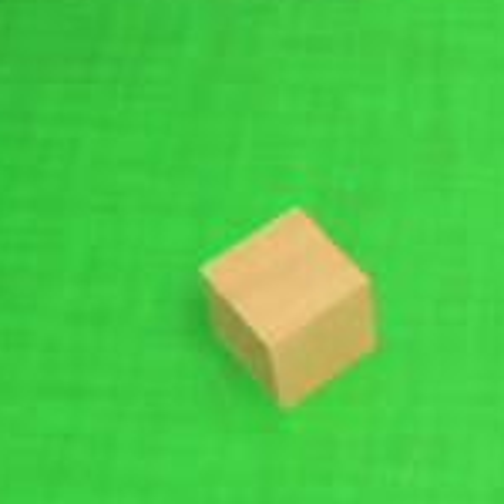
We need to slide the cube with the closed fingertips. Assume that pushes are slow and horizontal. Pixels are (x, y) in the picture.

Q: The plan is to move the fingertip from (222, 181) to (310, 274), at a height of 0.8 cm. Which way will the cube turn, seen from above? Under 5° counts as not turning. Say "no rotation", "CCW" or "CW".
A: CW
